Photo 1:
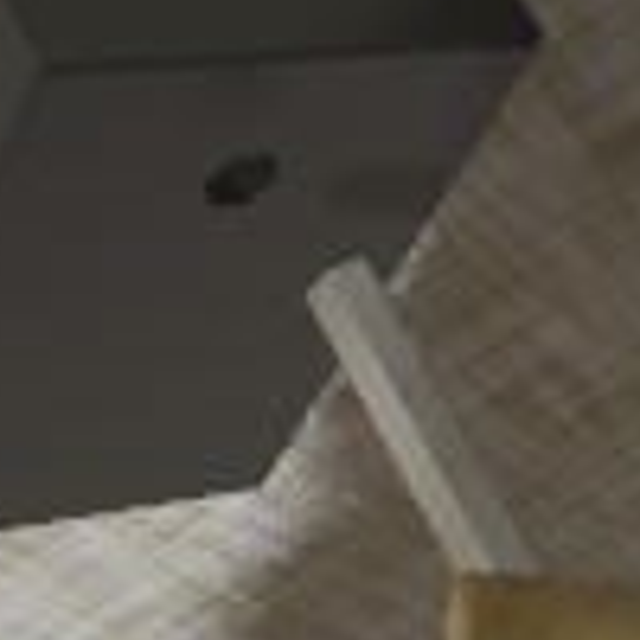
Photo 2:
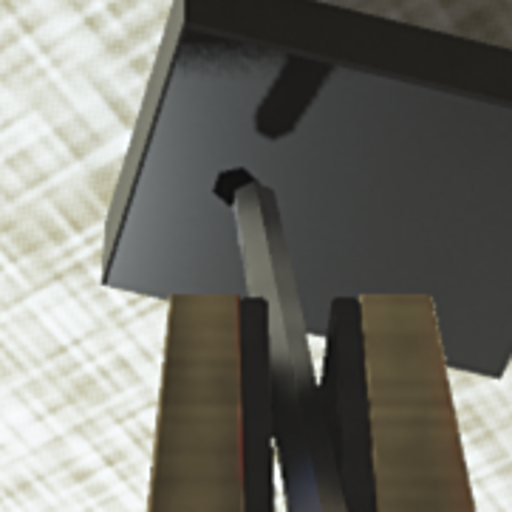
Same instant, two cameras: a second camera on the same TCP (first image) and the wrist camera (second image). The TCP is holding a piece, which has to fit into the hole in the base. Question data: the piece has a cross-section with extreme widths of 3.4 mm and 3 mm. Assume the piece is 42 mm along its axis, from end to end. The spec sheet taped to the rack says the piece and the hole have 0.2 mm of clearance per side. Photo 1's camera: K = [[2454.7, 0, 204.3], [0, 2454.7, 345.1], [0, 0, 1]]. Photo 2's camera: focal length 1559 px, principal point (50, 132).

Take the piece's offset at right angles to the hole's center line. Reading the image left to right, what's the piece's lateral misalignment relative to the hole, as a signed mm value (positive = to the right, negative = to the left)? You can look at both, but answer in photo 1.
+2 mm
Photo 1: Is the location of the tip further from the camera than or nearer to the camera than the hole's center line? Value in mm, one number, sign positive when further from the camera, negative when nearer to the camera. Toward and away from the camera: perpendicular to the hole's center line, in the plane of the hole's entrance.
2
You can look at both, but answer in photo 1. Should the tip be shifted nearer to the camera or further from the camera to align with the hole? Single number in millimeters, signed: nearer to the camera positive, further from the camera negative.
2
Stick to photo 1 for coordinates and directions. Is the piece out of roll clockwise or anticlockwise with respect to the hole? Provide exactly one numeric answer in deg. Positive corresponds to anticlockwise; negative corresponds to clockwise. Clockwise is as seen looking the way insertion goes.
16
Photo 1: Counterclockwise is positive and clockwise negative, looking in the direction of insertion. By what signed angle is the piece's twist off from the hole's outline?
+16°
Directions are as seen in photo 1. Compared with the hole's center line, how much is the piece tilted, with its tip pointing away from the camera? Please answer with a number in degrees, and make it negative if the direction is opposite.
-4
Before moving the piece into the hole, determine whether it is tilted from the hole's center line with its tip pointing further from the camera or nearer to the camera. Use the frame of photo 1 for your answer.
nearer
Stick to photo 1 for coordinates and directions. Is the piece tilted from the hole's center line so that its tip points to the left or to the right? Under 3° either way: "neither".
neither
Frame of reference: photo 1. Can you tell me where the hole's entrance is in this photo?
(241, 180)
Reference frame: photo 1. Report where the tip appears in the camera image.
(338, 279)
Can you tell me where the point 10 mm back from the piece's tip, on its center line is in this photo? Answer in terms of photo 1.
(445, 471)
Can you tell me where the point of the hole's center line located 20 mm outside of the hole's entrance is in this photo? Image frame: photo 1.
(444, 562)
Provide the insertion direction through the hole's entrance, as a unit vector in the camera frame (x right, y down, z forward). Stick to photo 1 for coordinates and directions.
[-0.39, -0.78, 0.49]
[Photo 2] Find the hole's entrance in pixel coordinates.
(235, 186)
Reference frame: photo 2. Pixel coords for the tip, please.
(253, 199)
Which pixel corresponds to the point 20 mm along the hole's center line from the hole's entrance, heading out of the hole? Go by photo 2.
(245, 344)
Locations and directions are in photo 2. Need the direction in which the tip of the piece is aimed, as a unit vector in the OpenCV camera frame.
[0.02, -0.46, 0.89]
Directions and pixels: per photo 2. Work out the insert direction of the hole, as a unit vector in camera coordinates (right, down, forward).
[0.07, -0.50, 0.86]
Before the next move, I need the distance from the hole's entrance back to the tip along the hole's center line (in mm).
5 mm
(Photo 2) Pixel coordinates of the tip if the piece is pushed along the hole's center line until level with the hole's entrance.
(250, 161)
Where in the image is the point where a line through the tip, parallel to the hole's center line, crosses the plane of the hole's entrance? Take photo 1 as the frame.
(286, 183)
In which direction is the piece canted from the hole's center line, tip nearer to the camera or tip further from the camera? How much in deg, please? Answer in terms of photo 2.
further, 2°
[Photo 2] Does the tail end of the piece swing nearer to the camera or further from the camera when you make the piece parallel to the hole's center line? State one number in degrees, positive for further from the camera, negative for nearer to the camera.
2
